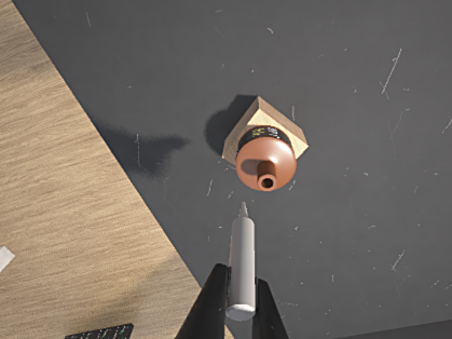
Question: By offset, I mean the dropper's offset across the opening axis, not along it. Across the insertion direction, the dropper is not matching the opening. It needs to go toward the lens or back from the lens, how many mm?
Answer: Toward the lens, 5.9 mm.

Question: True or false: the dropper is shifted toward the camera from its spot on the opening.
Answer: False

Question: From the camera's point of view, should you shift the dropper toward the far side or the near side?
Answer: The near side

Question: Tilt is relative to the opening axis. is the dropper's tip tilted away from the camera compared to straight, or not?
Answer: no

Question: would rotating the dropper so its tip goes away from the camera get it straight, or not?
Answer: yes

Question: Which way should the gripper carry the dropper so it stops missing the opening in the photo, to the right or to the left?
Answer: It should carry it to the right.

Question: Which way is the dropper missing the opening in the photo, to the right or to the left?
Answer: It's missing it to the left.

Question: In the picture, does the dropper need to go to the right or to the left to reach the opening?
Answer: It needs to go to the right.
